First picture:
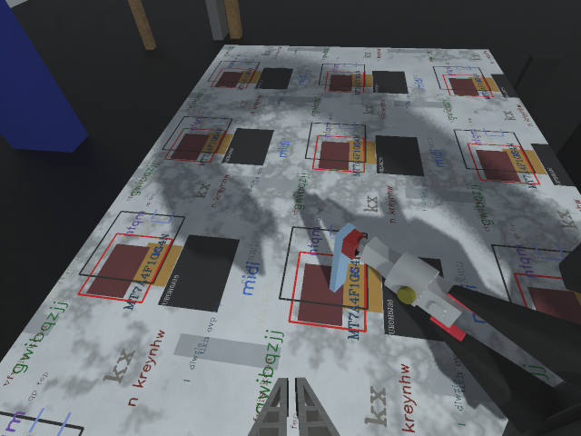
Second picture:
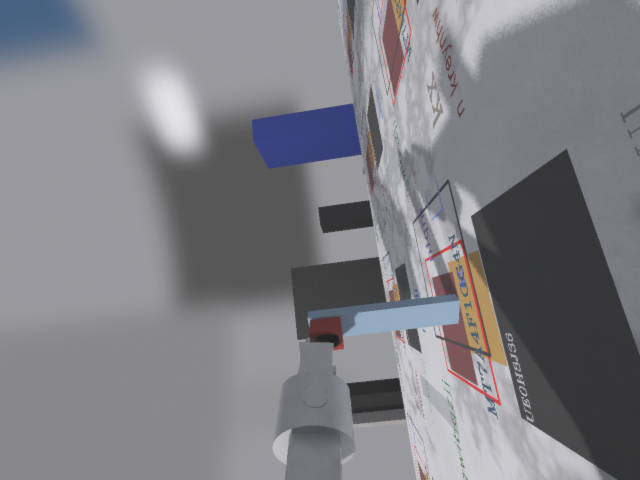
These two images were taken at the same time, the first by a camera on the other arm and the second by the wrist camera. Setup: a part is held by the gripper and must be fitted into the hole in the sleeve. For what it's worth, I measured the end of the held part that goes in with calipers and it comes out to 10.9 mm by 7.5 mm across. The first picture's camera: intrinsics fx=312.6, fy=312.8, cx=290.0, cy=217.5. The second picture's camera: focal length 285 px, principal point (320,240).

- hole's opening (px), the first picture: (359,248)
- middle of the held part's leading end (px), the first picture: (360,243)
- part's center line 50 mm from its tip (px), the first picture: (424,287)
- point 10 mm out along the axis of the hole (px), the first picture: (370,256)
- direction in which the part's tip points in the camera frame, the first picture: [-0.71, -0.52, 0.48]
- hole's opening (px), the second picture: (326,341)
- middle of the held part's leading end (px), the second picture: (315,342)
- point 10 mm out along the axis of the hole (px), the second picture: (327,356)
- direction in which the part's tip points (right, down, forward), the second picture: [0.00, -0.40, 0.92]
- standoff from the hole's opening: 0.1 mm
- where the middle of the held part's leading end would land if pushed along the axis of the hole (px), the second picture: (315,342)
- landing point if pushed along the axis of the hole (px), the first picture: (360,243)

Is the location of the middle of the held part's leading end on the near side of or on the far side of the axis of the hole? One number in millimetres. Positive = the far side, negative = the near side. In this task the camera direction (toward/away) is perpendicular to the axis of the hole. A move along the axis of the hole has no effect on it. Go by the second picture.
0.6

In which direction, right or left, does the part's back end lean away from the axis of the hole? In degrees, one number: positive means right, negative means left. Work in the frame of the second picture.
0.0

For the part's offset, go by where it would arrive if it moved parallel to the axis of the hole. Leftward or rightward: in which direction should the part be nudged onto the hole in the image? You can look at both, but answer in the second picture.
Rightward

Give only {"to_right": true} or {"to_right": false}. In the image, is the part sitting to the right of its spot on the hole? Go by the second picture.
{"to_right": false}
